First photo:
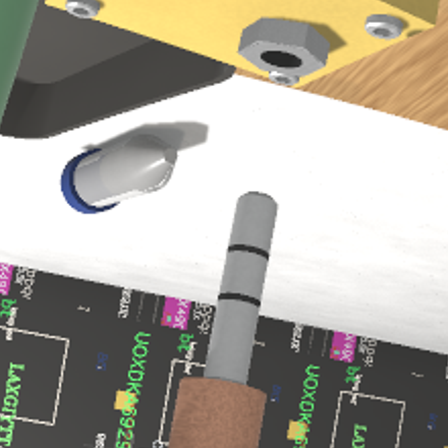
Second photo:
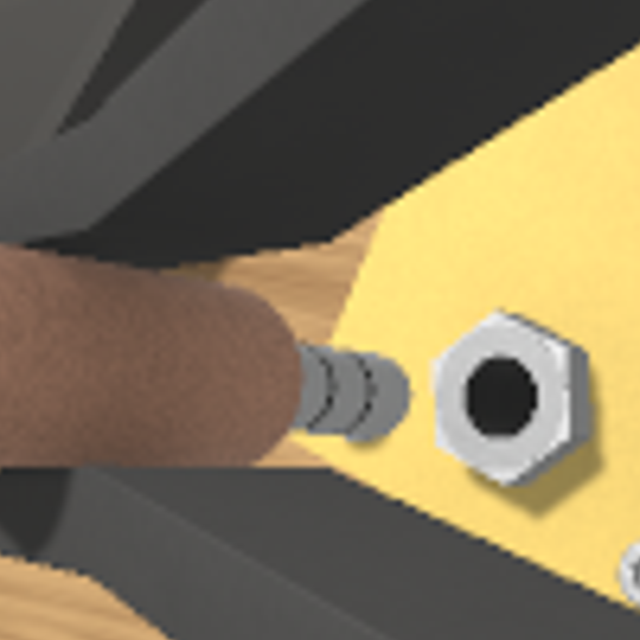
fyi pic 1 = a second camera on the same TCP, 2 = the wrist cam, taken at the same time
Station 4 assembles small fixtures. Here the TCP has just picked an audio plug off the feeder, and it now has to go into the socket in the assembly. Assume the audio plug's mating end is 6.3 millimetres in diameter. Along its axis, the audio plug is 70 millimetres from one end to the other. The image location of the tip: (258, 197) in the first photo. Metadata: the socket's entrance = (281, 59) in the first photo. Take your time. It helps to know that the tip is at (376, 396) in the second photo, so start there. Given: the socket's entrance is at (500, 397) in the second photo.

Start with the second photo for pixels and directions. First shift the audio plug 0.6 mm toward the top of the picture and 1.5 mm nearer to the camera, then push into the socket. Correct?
Not yet. That move goes the wrong way. Swing the audio plug's tail end 8.2 degrees further from the camera, pivoting on its tip. Move the audio plug 0.6 mm toward the top of the picture and 1.5 mm further from the camera. Then push it straight in.

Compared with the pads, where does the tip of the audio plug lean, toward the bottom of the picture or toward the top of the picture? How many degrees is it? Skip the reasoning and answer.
Up, 0.1 degrees
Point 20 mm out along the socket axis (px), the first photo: (258, 176)
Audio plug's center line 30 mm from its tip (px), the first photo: (223, 388)
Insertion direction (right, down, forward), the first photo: [0.17, -0.98, 0.06]
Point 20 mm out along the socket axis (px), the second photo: (383, 388)
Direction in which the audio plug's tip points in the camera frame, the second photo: [0.55, 0.00, 0.83]
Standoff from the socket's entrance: 23.7 mm
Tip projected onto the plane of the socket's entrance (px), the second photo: (515, 406)
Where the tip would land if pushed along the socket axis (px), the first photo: (286, 56)

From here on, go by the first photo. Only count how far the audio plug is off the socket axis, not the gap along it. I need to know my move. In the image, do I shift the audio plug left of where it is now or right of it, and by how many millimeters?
Left of it, 0.7 mm
